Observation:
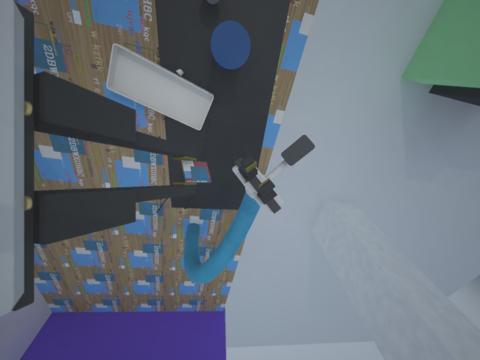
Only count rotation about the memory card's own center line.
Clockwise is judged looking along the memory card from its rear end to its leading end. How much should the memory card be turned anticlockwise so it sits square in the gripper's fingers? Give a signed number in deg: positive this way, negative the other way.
-21
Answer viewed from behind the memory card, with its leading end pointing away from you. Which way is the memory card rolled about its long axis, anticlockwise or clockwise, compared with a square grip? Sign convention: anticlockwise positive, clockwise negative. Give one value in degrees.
21
